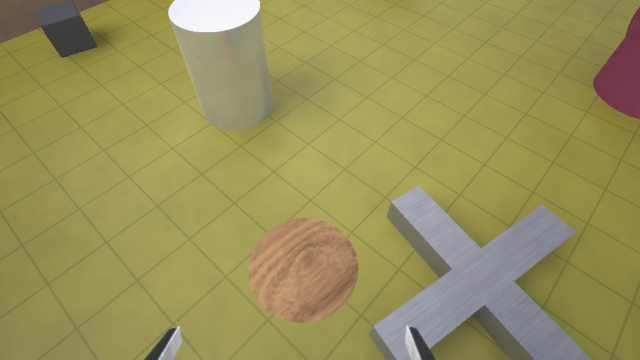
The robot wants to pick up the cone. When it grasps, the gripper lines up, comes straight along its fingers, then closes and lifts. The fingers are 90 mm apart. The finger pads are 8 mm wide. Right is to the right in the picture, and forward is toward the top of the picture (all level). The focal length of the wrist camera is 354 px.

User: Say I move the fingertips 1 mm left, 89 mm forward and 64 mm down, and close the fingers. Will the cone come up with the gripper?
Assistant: No
